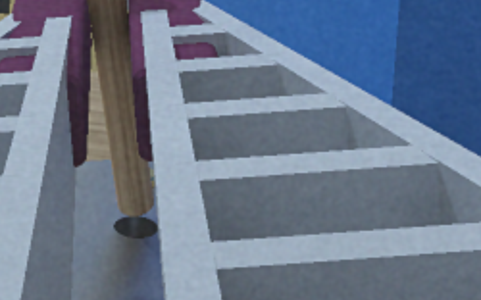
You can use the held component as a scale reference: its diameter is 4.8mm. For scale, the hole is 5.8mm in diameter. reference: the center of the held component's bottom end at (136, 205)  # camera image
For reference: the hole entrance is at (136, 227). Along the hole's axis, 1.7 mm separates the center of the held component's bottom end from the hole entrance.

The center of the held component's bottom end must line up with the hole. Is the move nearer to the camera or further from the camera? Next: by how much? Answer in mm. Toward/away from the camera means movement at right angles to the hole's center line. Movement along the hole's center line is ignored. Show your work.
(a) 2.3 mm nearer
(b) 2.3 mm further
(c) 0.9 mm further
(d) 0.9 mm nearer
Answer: Lower end at (136, 205), hole at (136, 227)
Gap along the axis ≈ 1.7 mm
Pushed straight in, it lands at (135, 218)
Its miss has a component of 8.7 px further from the camera
Scale that way ≈ 3.79 px/mm
Offset = 8.7 / 3.79 = 2.3 mm
Answer: a
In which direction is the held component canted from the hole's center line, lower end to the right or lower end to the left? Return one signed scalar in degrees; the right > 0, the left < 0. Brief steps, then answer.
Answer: Lower end at (136, 205)
20 mm back along its center line: (117, 72)
If it were straight, that would be at (142, 59)
The difference has a component of 24.5 px to the left
At about 7.89 px/mm, that's 24.5 / 7.89 = 3.1 mm
Its back end leans asin(3.1 / 20) = 9° that way, so its lower end points to the right
Answer: 9
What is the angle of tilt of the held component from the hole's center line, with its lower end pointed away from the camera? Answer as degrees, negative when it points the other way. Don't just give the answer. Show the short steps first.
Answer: If it were straight, the held component would be seen about 63° from end-on
It's seen about 53° from end-on
Its back end leans 63 - 53 = 10° nearer to the camera, so its lower end points further from the camera
Answer: 10
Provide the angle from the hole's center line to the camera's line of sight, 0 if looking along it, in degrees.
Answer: 62°
